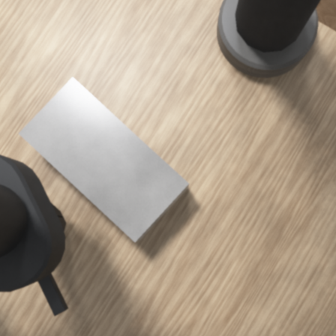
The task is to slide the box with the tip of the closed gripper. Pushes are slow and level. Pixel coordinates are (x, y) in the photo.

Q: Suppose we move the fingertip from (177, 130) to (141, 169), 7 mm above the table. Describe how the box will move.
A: It slides, and turns clockwise by about 20° (seen from above).
